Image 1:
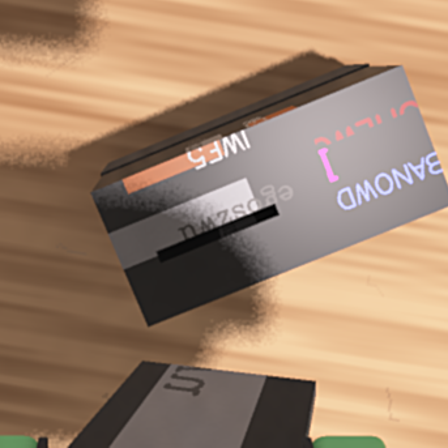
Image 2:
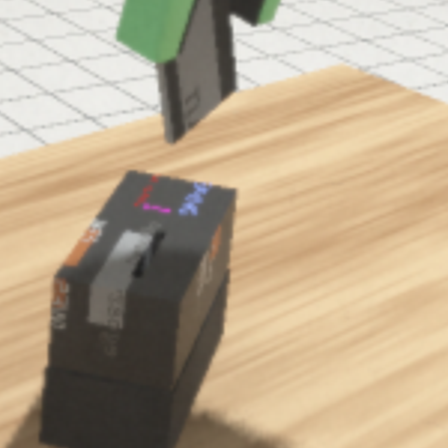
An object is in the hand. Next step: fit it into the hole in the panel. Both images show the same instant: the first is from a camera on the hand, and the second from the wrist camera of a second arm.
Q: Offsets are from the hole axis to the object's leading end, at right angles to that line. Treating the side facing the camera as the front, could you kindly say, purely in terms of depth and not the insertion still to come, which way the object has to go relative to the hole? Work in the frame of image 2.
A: Toward the back
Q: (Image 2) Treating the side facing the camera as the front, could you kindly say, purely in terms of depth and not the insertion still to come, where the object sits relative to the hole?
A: In front of it
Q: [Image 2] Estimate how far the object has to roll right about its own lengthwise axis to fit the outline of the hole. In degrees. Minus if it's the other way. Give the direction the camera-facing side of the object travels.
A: 22
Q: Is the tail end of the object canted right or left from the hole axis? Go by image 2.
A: Left
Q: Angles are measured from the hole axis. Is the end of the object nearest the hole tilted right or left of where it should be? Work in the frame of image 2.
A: right
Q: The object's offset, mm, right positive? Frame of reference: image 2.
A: 9 mm
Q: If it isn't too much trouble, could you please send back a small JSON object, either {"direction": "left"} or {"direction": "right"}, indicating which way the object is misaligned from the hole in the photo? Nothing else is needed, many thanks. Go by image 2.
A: {"direction": "right"}
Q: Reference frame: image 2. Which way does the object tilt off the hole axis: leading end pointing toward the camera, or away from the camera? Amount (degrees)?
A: Away, 12 degrees
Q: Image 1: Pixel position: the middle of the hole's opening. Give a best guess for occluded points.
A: (217, 233)
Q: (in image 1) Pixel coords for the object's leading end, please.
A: (226, 377)
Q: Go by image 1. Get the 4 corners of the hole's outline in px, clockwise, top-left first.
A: (155, 251), (274, 203), (279, 215), (160, 263)
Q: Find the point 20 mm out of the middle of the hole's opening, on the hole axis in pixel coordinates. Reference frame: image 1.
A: (225, 262)
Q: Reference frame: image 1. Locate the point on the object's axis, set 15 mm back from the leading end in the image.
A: (200, 428)
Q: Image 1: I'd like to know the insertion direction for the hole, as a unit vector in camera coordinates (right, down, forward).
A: [0.00, -0.09, 1.00]
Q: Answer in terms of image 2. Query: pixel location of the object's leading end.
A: (202, 115)
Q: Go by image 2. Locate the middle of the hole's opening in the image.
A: (148, 253)
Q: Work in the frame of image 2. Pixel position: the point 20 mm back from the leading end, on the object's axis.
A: (193, 33)
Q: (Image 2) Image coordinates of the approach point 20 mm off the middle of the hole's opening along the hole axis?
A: (156, 171)
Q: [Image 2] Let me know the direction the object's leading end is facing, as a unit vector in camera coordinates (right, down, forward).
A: [0.11, 0.84, 0.53]
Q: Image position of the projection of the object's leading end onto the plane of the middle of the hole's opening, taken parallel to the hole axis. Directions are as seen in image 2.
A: (186, 271)
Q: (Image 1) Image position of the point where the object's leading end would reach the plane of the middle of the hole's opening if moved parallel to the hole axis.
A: (211, 290)
